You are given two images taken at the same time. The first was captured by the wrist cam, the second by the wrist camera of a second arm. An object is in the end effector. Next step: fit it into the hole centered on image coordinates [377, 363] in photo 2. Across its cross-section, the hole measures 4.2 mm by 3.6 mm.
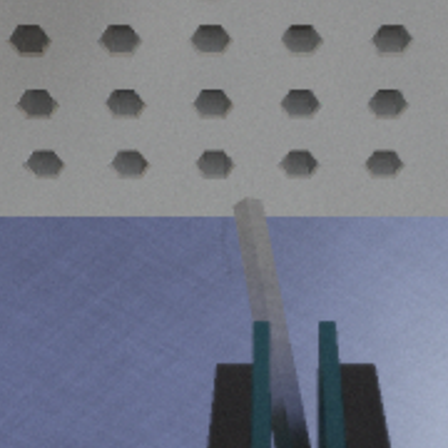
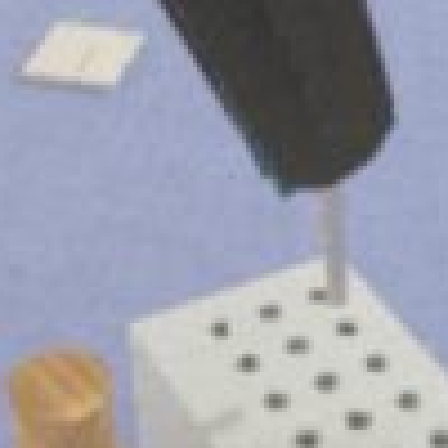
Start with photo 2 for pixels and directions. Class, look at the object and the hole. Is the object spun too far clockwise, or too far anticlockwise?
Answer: clockwise
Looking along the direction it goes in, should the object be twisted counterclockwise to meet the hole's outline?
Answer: Yes.
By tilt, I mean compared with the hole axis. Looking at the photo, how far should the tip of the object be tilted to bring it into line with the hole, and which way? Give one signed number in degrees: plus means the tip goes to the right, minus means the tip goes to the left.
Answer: -3°
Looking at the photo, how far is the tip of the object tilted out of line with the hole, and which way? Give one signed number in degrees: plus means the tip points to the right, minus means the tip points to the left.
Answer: 3°
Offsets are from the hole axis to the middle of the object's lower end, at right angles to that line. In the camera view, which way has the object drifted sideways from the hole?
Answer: To the left
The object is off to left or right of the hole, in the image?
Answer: Left
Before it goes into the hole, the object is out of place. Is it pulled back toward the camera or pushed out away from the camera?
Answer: Pushed out
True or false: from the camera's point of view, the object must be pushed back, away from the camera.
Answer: False
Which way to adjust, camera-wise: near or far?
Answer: Near.
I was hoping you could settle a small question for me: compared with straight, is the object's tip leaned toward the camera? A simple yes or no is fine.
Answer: Yes
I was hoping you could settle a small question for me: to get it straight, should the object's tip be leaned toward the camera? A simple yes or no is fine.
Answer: No
